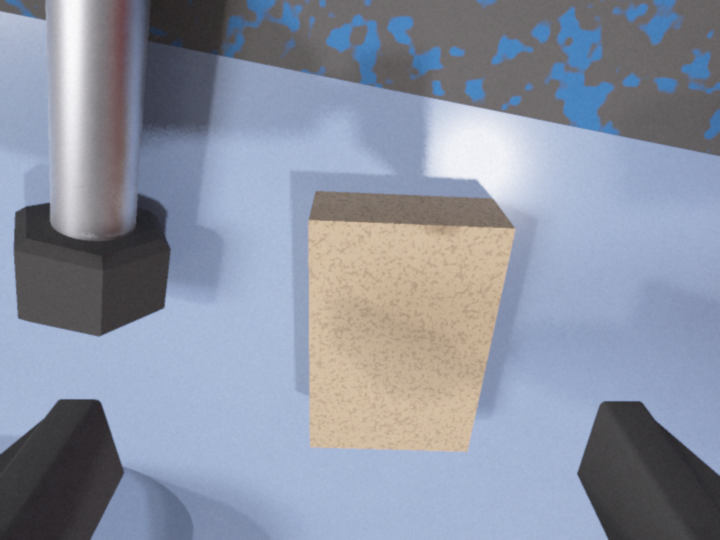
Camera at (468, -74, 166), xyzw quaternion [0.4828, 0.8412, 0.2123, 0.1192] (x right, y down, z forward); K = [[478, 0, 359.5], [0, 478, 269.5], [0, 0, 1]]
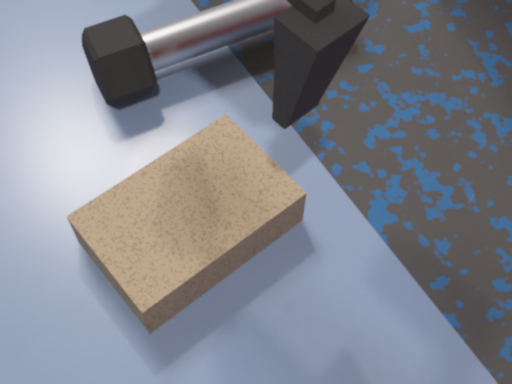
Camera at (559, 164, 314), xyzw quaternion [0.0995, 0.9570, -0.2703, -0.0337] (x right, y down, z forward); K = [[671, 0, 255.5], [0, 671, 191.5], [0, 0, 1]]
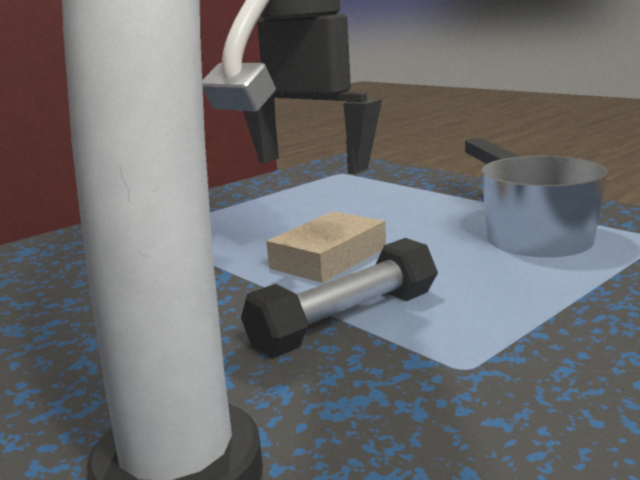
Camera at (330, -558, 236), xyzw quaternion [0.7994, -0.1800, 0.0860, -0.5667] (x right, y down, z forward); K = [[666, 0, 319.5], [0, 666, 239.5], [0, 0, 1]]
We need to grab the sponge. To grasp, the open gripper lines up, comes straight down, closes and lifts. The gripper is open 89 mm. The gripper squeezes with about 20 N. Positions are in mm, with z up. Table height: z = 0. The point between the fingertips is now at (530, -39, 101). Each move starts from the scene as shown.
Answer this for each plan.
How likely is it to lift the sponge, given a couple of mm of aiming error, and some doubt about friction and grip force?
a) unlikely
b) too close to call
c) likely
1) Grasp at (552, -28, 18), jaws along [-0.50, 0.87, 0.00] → a
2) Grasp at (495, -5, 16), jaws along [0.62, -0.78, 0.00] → a
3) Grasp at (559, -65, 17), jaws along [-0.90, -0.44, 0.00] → a
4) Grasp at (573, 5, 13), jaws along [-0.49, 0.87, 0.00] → c
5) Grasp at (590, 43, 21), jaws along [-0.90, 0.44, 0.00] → a
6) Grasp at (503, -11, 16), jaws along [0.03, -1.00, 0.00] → a
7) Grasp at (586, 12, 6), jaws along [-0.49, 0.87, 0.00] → c
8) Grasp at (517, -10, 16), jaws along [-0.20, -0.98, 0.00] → a
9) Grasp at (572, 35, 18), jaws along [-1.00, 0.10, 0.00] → a
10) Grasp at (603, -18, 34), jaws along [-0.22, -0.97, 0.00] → a
